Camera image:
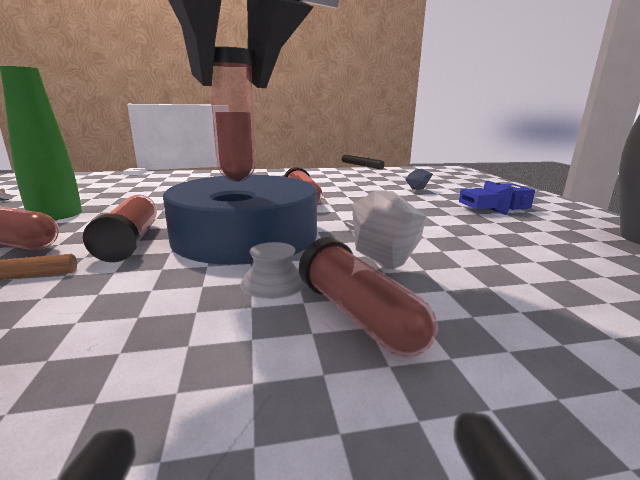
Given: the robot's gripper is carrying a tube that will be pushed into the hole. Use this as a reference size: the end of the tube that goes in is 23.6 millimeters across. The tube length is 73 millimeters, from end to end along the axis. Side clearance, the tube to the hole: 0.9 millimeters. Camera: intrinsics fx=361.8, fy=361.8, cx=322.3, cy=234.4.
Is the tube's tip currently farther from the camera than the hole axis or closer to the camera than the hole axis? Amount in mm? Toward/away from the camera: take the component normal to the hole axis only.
Unclear from this view: probably between 7.0 mm closer and 5.0 mm farther. A closer look or another angle would help.
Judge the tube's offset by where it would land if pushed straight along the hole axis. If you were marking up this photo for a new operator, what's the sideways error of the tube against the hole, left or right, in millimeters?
Right, 3.4 mm
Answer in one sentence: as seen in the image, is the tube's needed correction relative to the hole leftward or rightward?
Its needed correction is leftward.
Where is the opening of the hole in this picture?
x=233, y=195
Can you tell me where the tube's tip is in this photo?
x=237, y=180
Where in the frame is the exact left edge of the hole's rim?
x=212, y=196
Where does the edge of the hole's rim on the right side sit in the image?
x=253, y=194
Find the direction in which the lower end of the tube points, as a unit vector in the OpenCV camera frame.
[-0.02, 0.94, 0.34]
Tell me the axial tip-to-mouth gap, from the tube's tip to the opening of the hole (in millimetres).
10.3 mm
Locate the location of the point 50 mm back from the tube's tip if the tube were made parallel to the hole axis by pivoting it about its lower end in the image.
x=231, y=95
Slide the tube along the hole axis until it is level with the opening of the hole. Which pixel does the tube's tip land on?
x=238, y=196
